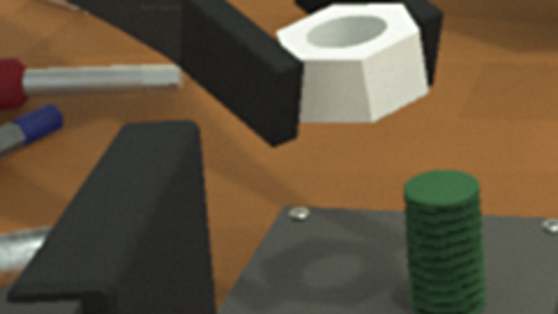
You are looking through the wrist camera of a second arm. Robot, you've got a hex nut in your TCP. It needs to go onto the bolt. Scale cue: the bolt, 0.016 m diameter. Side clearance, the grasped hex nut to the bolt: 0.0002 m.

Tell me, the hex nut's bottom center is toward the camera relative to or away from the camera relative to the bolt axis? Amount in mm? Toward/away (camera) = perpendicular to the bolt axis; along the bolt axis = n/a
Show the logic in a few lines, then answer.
Bottom at (357, 94), bolt at (441, 185)
Gap along the axis ≈ 18.0 mm
Pushed straight on, it lands at (364, 175)
Its miss has a component of 15.1 px away from the camera
Scale that way ≈ 2.16 px/mm
Offset = 15.1 / 2.16 = 7.0 mm
Answer: Away, 7.0 mm
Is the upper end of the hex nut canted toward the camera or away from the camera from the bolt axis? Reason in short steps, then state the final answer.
If it were straight, the hex nut would be seen about 67° from end-on
It's seen about 66° from end-on
Its upper end leans 67 - 66 = 1° toward the camera, so its bottom points away from the camera
Answer: Toward
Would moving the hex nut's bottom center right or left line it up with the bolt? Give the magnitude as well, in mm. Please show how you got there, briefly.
Bottom at (357, 94), bolt at (441, 185)
Gap along the axis ≈ 18.0 mm
Pushed straight on, it lands at (364, 175)
Its miss has a component of 76.0 px left
Scale that way ≈ 4.97 px/mm
Offset = 76.0 / 4.97 = 15.3 mm
Answer: Right, 15.3 mm
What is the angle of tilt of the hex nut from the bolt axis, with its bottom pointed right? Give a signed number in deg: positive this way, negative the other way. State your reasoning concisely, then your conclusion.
Bottom at (357, 94)
10 mm back along its center line: (349, 48)
If it were straight, that would be at (353, 47)
The difference has a component of 4.2 px left
At about 5.1 px/mm, that's 4.2 / 5.1 = 0.8 mm
Its upper end leans asin(0.8 / 10) = 5° that way, so its bottom points right
Answer: +5
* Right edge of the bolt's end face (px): (477, 182)
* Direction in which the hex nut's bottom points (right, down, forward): [0.14, 0.88, 0.44]
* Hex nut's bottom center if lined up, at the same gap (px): (436, 102)
